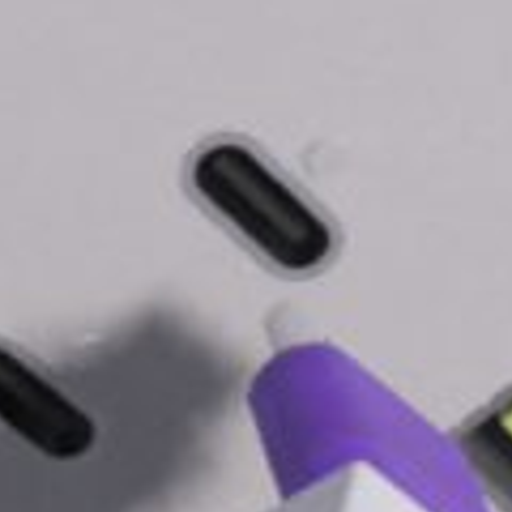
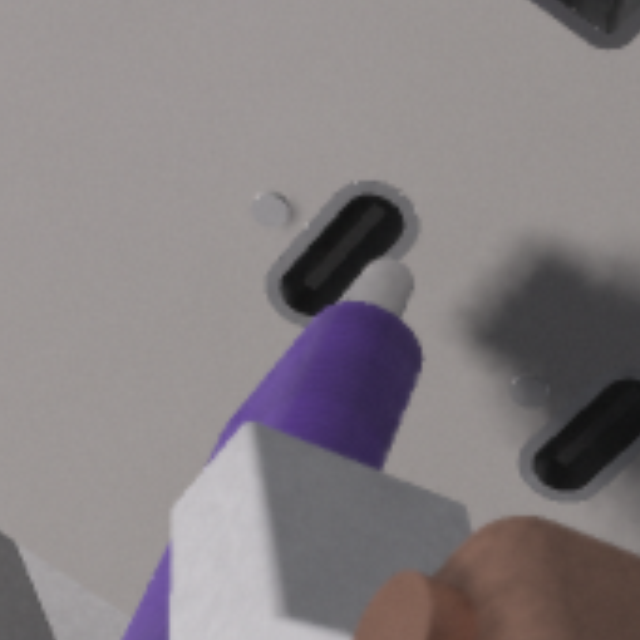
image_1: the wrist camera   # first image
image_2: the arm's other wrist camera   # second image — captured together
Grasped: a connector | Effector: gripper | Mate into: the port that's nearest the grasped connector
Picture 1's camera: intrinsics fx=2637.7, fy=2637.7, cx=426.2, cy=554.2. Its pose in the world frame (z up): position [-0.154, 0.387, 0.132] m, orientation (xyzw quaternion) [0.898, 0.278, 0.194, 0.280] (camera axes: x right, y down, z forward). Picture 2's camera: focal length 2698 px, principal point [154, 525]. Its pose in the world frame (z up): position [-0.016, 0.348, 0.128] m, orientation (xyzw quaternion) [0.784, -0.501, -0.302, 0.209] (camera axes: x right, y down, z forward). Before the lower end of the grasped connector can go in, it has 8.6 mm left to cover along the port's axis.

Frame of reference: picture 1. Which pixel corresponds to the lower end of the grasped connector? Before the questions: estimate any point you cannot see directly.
[326, 350]
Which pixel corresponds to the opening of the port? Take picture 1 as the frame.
[262, 207]
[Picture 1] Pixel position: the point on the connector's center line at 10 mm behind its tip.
[371, 464]
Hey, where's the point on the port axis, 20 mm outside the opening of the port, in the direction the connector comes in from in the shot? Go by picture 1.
[326, 431]
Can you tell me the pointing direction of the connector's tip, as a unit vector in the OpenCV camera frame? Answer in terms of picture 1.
[-0.24, -0.59, 0.77]
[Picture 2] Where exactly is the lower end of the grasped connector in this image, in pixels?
[357, 316]
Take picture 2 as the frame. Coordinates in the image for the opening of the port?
[341, 256]
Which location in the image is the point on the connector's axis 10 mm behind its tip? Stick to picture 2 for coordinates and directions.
[305, 433]
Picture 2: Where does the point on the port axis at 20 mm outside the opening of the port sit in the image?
[248, 497]
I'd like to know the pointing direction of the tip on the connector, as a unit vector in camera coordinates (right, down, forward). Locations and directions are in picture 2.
[0.29, -0.59, 0.75]
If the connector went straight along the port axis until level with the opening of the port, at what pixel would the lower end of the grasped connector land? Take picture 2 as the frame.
[392, 218]
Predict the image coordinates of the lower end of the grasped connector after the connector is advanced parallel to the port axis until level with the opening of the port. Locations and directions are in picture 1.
[299, 259]
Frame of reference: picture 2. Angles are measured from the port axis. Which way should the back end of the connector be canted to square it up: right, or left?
It should be canted right.
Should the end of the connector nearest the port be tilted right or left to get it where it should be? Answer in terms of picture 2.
left
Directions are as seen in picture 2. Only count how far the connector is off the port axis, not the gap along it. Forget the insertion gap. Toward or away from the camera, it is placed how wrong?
Too much toward the camera
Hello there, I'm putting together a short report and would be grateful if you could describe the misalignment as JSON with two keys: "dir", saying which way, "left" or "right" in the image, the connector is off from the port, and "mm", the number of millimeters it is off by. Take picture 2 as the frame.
{"dir": "right", "mm": 1.8}
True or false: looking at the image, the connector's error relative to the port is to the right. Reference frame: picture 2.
True
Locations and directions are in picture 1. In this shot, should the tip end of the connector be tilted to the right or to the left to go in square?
It should be tilted to the right.
